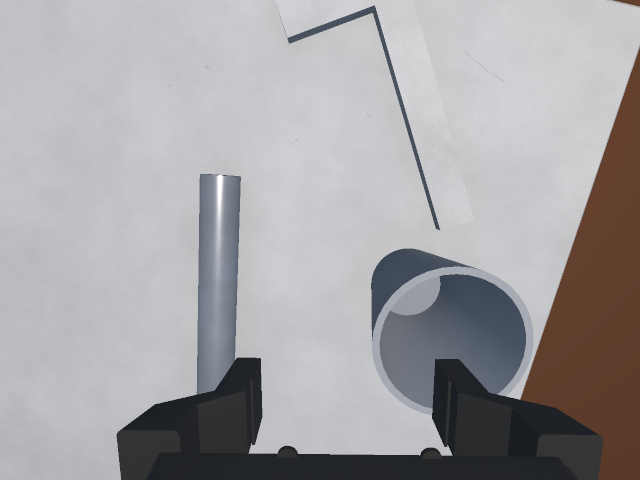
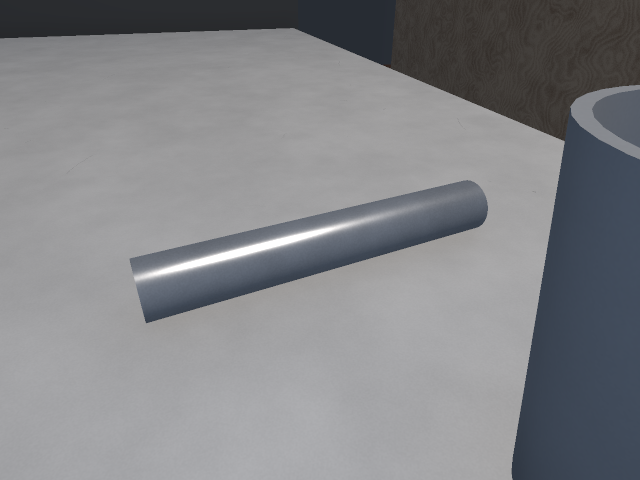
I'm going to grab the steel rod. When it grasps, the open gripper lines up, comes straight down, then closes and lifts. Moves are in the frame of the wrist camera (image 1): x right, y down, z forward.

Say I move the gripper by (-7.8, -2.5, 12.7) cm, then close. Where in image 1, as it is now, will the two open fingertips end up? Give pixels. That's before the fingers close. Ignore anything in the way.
(179, 282) and (269, 282)

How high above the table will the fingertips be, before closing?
0.6 cm

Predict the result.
It's held firmly, and lifts cleanly.

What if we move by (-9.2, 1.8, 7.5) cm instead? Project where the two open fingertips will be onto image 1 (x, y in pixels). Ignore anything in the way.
(120, 367) and (232, 368)

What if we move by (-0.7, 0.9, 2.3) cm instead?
(254, 388) and (402, 389)
